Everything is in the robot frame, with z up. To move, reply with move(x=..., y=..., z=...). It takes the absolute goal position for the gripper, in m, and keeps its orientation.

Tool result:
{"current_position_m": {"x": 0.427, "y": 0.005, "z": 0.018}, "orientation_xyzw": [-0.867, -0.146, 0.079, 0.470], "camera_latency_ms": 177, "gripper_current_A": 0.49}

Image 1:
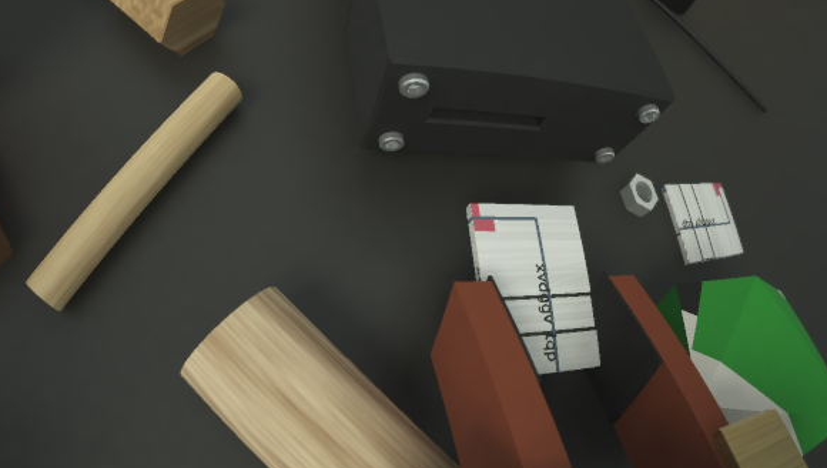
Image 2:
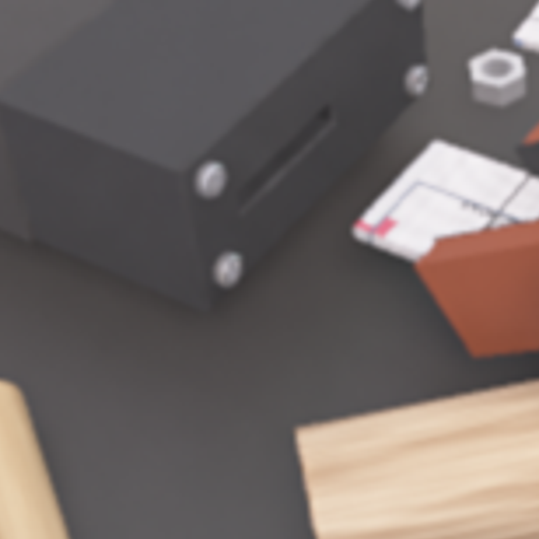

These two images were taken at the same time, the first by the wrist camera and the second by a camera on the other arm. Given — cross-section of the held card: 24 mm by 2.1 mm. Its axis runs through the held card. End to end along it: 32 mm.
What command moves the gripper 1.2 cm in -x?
move(x=0.415, y=0.005, z=0.018)
